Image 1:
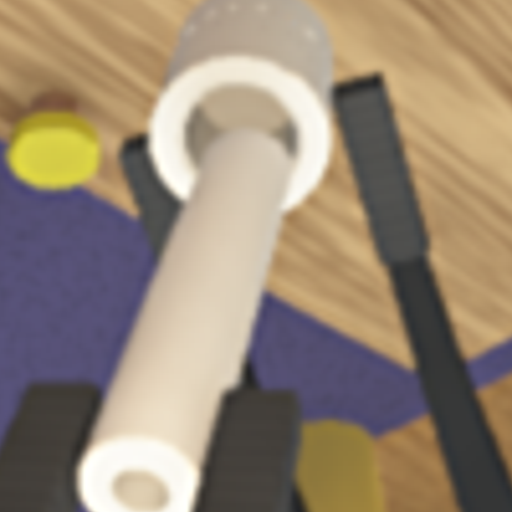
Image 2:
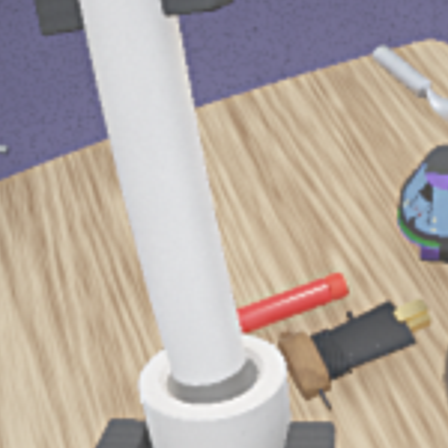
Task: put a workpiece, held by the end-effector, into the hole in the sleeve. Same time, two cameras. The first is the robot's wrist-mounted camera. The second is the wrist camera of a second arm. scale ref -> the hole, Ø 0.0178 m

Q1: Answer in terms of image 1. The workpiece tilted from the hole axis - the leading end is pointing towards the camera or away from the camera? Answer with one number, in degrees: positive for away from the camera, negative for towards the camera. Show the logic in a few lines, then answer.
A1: Leading end at (247, 170)
50 mm back along its center line: (184, 354)
If it were straight, that would be at (221, 353)
The difference has a component of 7.1 px away from the camera
At about 6.75 px/mm, that's 7.1 / 6.75 = 1.1 mm
Its rear end leans asin(1.1 / 50) = 1° that way, so its leading end points towards the camera
So: -1

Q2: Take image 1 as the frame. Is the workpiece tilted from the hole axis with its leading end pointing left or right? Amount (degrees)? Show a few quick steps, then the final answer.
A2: Leading end at (247, 170)
50 mm back along its center line: (184, 354)
If it were straight, that would be at (221, 353)
The difference has a component of 36.3 px left
At about 8.16 px/mm, that's 36.3 / 8.16 = 4.4 mm
Its rear end leans asin(4.4 / 50) = 5° that way, so its leading end points right
So: right, 5°
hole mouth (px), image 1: (239, 141)
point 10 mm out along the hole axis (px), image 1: (234, 170)
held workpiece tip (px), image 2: (208, 362)
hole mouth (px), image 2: (211, 372)
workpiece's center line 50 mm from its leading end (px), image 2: (145, 96)
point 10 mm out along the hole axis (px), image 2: (204, 327)
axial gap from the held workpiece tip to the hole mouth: 4.4 mm
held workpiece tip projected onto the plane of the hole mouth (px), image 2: (211, 381)
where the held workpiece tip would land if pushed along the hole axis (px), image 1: (249, 158)
